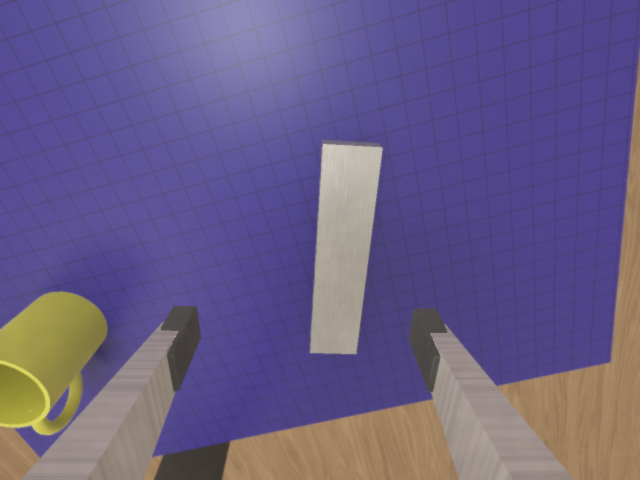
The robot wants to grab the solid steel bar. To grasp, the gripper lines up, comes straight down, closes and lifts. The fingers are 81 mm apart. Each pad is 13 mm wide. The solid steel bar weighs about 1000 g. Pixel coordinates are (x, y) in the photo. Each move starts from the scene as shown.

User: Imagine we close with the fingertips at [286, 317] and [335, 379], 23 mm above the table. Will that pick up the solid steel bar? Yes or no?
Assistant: No

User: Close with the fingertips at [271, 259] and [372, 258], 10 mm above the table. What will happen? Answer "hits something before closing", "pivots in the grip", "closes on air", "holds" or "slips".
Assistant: holds

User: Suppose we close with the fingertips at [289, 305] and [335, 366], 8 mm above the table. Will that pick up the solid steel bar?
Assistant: No.

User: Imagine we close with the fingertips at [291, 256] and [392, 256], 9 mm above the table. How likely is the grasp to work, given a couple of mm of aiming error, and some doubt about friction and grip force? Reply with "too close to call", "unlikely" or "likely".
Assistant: likely

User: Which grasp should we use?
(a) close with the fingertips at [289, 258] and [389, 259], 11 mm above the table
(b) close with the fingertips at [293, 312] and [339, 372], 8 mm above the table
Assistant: (a)
